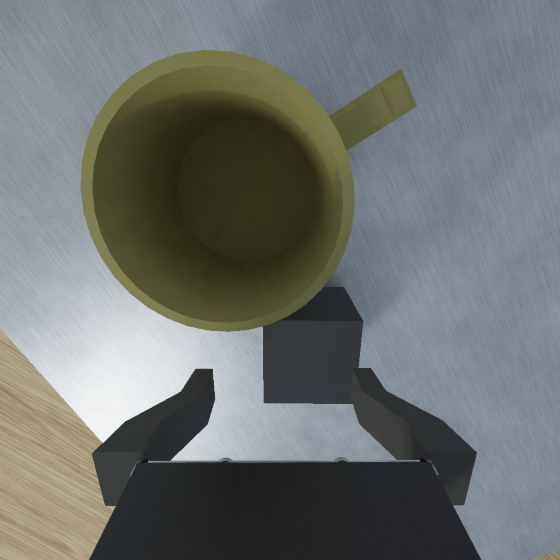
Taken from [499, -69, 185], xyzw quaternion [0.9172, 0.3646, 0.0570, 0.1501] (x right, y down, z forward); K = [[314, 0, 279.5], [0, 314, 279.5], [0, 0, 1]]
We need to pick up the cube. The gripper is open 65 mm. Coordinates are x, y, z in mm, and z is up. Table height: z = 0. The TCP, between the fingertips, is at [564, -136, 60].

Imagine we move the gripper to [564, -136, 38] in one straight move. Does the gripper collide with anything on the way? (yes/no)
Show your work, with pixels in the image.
Path of the gripper's tip: [283, 384] to [282, 358]
Height above the table: 60 mm to 38 mm
After 13 mm, a finger hits the cube at [348, 353].
Answer: yes
